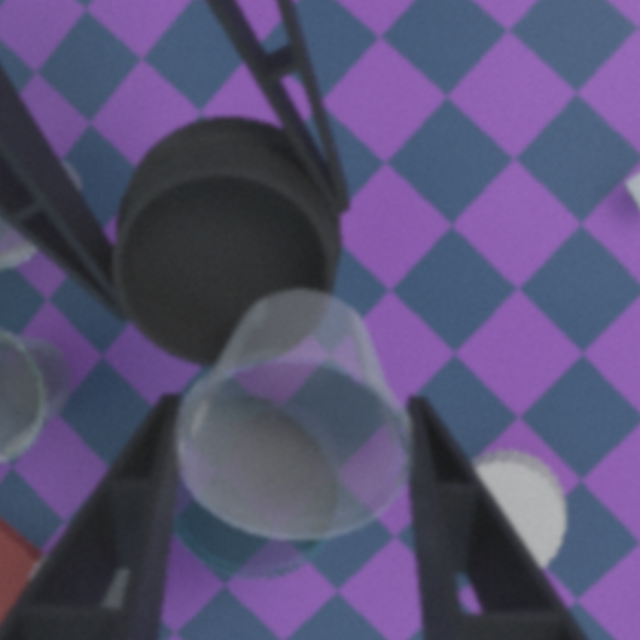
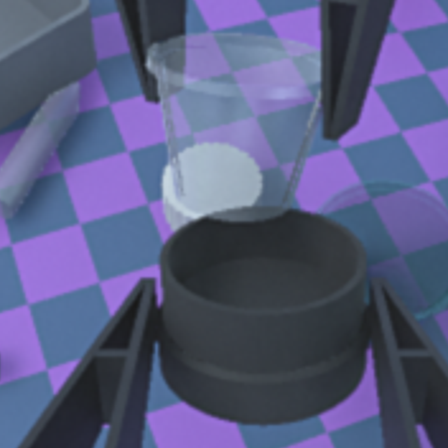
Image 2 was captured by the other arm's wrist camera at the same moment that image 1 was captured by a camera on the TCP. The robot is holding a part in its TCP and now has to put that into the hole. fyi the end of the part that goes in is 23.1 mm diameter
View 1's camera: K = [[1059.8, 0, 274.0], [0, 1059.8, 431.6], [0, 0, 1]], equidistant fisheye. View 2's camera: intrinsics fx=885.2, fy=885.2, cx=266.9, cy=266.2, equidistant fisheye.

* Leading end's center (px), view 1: (302, 347)
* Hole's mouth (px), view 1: (223, 272)
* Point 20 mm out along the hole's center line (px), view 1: (214, 330)
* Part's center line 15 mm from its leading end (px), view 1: (297, 401)
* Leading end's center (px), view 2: (234, 195)
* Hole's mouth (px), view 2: (263, 254)
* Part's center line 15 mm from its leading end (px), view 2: (239, 123)
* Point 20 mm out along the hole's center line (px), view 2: (263, 153)
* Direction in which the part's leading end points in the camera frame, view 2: [-0.09, 0.87, 0.48]
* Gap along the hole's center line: 3.1 mm
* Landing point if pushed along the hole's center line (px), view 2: (234, 209)
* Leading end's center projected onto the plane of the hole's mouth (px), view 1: (302, 338)
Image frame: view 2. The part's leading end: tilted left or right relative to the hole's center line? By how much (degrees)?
5 degrees left
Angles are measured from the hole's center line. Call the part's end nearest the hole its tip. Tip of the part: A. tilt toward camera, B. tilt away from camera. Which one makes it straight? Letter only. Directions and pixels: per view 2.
B
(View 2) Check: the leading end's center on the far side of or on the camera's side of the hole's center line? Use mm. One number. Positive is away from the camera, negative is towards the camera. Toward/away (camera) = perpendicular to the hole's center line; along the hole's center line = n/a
17.5
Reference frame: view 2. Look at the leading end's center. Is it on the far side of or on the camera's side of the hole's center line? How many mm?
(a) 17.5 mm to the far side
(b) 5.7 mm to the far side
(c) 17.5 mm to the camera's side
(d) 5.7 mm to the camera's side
a
